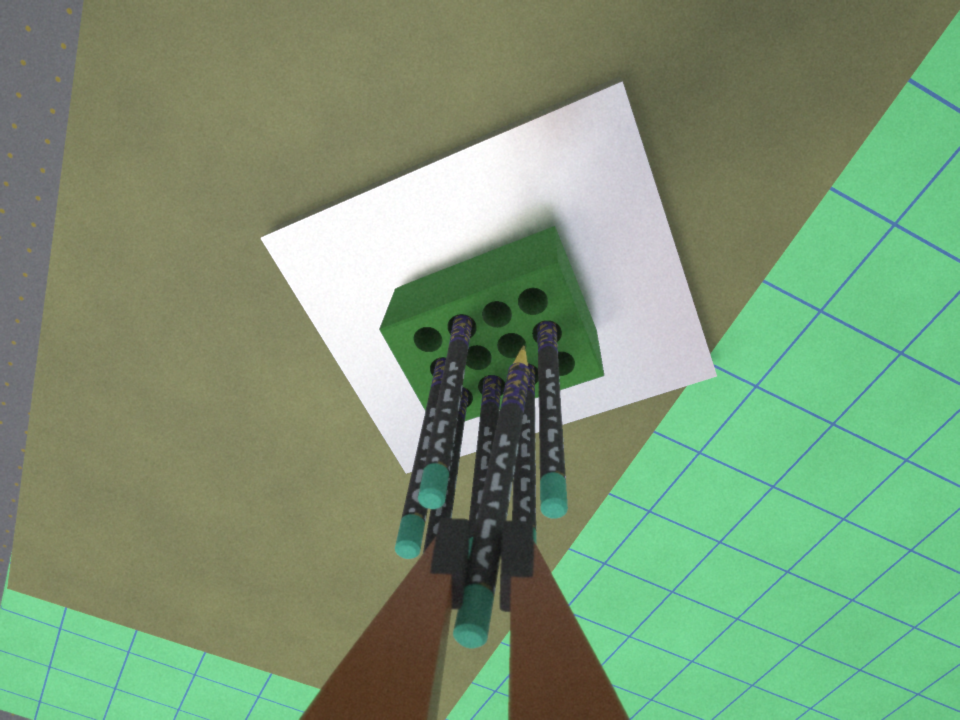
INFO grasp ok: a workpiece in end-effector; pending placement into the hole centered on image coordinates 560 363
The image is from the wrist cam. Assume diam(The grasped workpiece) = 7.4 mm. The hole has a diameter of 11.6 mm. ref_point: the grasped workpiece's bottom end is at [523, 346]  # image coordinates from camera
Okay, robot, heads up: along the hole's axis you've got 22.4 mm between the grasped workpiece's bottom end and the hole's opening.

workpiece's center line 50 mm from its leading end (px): [508, 427]
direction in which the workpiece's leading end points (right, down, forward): [0.14, -0.50, 0.85]
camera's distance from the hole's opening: 28.7 cm
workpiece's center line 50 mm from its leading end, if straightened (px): [522, 428]
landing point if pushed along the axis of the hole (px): [524, 318]

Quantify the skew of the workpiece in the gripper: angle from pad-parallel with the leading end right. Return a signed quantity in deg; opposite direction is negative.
5

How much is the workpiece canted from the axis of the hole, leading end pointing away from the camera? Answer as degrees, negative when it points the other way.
0

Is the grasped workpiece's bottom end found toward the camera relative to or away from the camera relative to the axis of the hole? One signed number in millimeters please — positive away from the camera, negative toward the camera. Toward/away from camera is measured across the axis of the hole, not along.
-21
